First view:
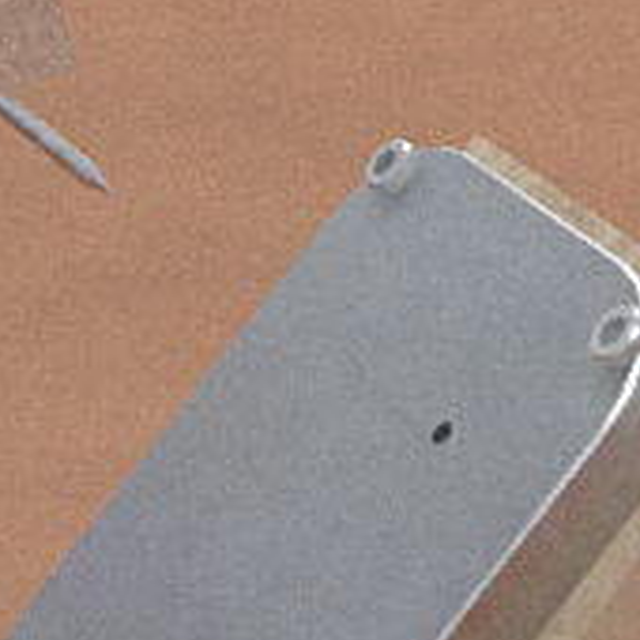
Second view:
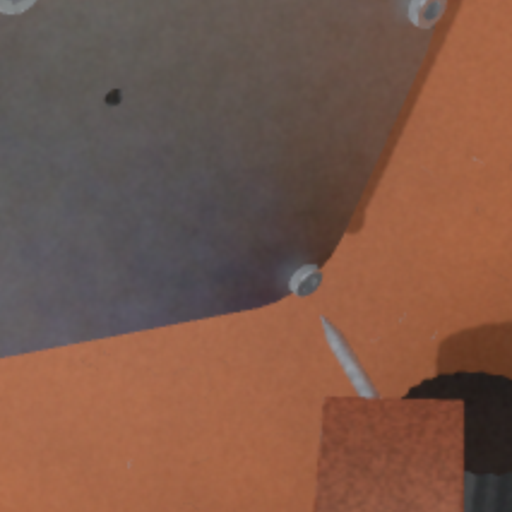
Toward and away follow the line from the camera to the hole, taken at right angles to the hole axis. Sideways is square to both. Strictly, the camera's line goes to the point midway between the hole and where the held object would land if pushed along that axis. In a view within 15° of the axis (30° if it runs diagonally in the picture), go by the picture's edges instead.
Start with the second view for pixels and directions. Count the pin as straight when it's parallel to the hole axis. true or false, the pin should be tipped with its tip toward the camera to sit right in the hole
false

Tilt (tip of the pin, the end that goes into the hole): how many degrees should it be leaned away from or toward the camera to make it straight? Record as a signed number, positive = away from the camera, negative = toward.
6.1°

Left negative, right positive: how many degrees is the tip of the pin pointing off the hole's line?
11.1°
